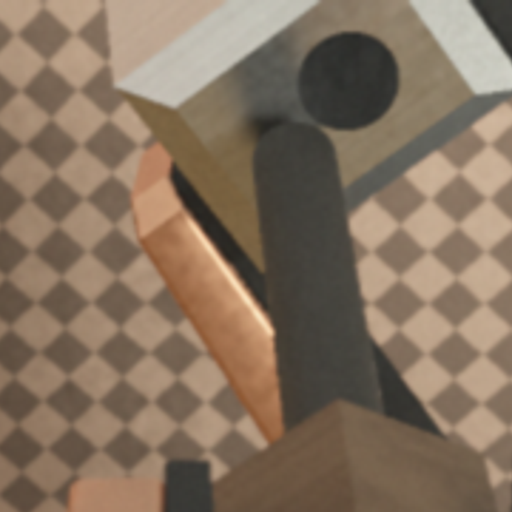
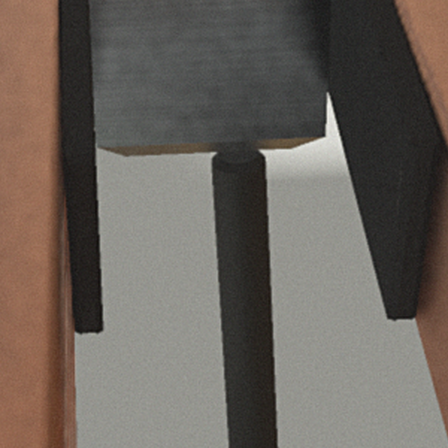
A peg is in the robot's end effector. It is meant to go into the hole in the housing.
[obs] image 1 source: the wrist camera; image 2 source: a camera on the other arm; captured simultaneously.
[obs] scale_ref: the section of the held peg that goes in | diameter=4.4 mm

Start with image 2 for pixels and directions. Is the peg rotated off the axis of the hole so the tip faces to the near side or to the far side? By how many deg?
far side, 1°

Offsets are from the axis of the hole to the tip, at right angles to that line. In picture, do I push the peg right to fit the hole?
No

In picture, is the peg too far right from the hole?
Yes

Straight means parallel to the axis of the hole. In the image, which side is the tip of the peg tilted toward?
Left

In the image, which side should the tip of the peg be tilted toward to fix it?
Right
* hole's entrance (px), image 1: [348, 81]
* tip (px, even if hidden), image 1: [293, 157]
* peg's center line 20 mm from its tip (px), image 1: [320, 337]
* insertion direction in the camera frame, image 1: [-0.05, -0.54, 0.84]
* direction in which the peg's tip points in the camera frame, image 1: [-0.02, -0.57, 0.82]
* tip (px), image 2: [238, 153]
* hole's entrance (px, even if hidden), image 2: [184, 124]
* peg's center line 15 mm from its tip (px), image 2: [246, 308]
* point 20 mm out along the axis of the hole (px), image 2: [187, 327]
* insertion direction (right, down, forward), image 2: [-0.05, -0.89, -0.46]
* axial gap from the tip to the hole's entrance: 2.5 mm
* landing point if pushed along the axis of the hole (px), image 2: [238, 126]
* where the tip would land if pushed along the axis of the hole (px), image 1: [289, 140]

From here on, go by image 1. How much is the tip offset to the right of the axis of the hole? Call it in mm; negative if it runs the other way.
-3.7

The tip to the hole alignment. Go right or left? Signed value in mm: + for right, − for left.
3.7
